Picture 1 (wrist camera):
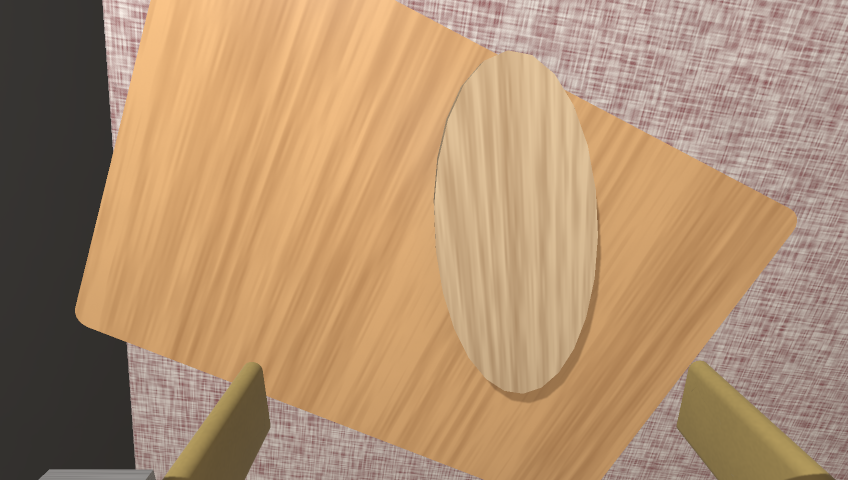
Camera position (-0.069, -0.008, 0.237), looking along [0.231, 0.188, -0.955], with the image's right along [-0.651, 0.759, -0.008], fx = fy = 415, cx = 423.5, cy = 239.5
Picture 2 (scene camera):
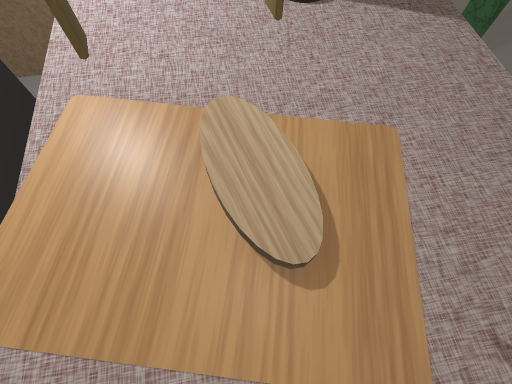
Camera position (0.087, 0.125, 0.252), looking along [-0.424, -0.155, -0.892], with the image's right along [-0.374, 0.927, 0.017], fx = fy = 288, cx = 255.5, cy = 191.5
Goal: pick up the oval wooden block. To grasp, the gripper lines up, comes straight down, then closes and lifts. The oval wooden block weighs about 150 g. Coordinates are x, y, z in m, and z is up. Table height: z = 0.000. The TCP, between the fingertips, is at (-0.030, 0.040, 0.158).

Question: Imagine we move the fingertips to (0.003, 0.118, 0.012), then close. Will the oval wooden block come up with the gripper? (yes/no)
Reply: no

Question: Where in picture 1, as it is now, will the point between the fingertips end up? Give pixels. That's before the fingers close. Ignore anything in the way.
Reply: (505, 342)

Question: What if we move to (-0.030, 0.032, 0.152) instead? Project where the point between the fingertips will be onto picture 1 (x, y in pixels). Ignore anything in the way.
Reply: (444, 358)

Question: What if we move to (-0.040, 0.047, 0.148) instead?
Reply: (515, 356)

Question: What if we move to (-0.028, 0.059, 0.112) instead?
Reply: (496, 340)

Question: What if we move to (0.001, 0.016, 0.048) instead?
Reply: (369, 259)

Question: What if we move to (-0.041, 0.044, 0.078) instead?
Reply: (477, 253)

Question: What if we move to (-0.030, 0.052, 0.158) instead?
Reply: (509, 422)

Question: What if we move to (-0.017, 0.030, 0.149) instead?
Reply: (406, 381)

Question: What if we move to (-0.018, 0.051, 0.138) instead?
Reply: (465, 395)
